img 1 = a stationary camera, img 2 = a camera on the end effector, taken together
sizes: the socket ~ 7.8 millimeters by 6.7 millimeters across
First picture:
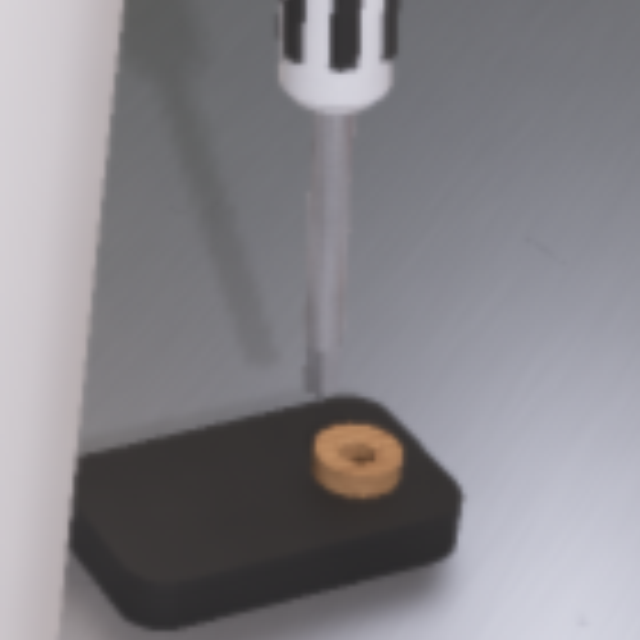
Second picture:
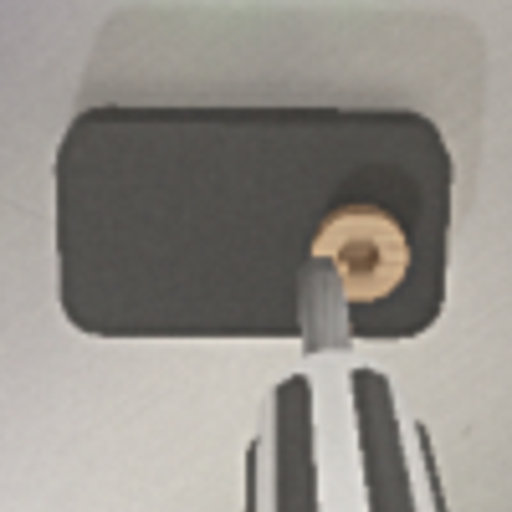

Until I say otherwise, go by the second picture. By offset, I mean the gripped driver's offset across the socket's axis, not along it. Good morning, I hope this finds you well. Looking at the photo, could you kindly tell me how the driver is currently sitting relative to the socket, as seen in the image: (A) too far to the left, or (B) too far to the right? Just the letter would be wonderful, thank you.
A
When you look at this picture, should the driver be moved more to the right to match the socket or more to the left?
right
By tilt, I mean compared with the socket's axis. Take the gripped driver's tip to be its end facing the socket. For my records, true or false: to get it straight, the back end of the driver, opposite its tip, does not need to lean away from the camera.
False
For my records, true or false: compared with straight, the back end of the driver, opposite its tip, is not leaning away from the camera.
True
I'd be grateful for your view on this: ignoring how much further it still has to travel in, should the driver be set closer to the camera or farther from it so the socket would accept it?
farther
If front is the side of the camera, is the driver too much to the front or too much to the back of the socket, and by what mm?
Too much to the front, 4.1 mm.
